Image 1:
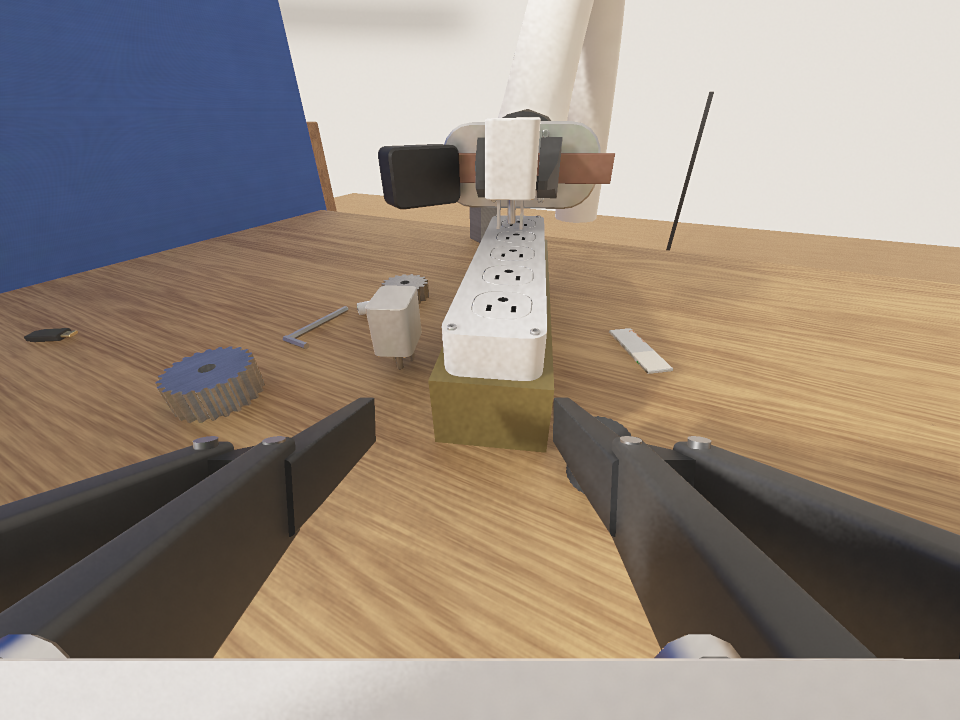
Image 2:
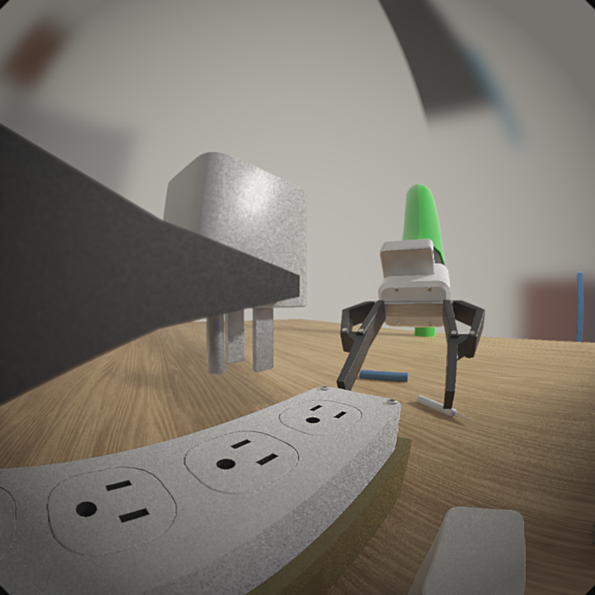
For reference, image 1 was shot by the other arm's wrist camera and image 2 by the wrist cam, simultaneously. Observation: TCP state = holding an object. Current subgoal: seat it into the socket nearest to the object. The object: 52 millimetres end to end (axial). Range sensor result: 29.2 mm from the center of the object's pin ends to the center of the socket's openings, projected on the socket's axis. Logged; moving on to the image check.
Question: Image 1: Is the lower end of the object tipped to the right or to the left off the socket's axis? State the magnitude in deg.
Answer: 0°

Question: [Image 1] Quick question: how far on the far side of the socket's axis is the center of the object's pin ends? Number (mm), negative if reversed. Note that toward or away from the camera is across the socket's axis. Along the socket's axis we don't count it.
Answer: 0.0
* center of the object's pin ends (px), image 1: (510, 226)
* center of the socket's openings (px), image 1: (508, 274)
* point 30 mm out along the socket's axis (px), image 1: (509, 224)
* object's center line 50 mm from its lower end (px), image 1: (514, 122)
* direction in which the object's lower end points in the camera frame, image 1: [0.01, 0.83, 0.56]
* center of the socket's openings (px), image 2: (241, 457)
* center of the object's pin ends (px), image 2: (234, 369)
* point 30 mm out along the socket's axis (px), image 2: (235, 366)
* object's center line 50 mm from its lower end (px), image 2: (238, 192)
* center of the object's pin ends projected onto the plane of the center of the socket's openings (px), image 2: (240, 456)
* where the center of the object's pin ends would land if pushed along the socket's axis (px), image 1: (508, 274)
